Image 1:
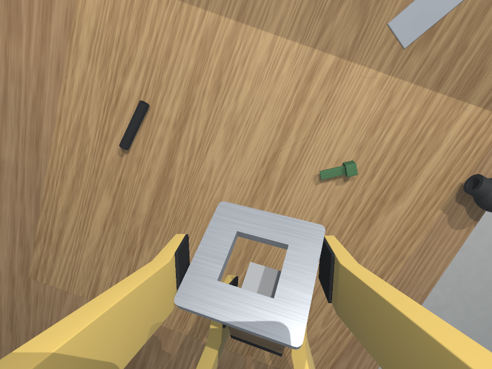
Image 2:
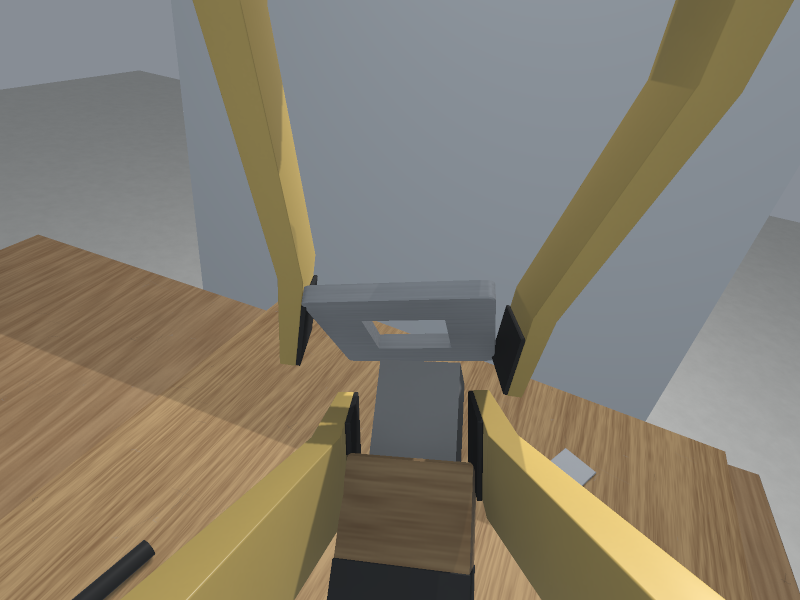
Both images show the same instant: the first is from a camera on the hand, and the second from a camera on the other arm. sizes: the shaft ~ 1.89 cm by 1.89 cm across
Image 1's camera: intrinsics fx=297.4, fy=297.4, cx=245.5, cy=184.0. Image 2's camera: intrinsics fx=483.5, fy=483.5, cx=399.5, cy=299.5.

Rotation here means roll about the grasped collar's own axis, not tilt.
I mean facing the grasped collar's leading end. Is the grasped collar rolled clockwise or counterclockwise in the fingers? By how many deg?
counterclockwise, 18°
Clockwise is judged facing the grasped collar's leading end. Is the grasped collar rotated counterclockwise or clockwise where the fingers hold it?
counterclockwise
